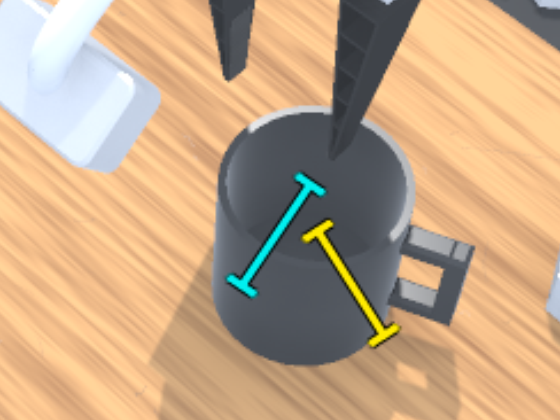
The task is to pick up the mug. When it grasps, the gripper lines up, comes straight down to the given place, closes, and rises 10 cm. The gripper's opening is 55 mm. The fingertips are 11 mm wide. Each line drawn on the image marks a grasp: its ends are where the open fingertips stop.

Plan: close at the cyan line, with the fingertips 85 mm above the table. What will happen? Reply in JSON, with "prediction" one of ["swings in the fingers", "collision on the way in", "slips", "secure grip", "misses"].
{"prediction": "misses"}
